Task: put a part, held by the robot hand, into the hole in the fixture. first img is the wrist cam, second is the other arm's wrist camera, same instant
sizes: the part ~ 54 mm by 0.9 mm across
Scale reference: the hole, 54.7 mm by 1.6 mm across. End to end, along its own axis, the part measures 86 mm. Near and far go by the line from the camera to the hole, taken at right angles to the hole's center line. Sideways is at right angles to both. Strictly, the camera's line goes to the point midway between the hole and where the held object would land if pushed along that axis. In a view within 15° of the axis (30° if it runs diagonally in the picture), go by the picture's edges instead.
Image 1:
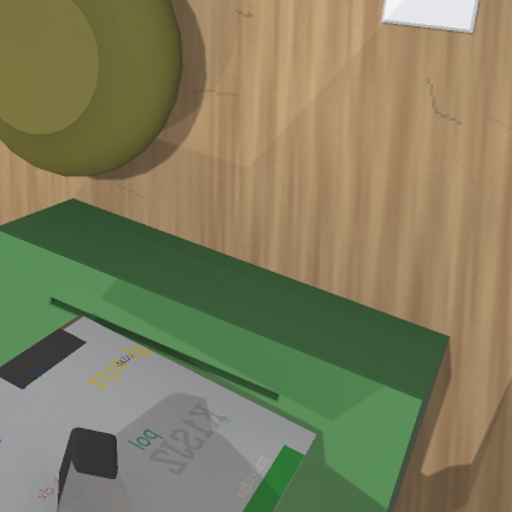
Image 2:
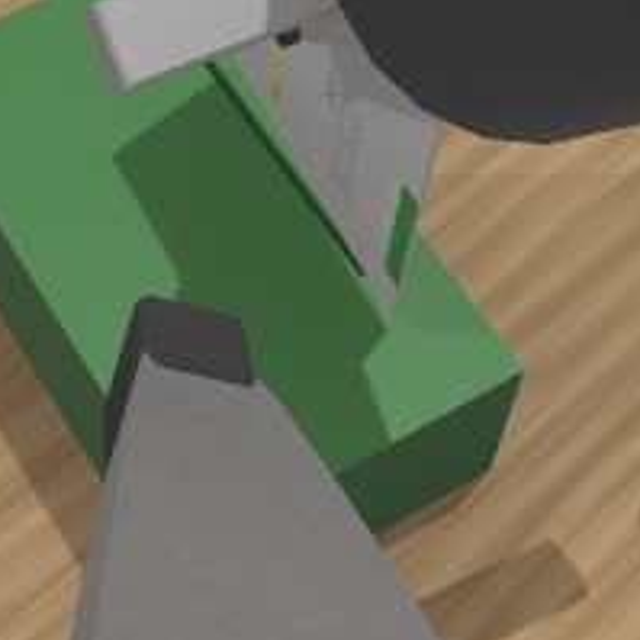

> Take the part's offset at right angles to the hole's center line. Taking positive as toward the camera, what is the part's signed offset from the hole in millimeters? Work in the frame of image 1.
+5.6 mm
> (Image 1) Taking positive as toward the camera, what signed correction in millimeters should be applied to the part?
-5.6 mm
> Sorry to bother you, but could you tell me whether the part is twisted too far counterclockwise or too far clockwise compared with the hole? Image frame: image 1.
Clockwise
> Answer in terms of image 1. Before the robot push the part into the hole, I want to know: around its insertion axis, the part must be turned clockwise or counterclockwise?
Counterclockwise
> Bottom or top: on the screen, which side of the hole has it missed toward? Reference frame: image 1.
bottom
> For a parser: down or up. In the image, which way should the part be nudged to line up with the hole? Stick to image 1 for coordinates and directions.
up
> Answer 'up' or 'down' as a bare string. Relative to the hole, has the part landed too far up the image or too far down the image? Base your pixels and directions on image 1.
down
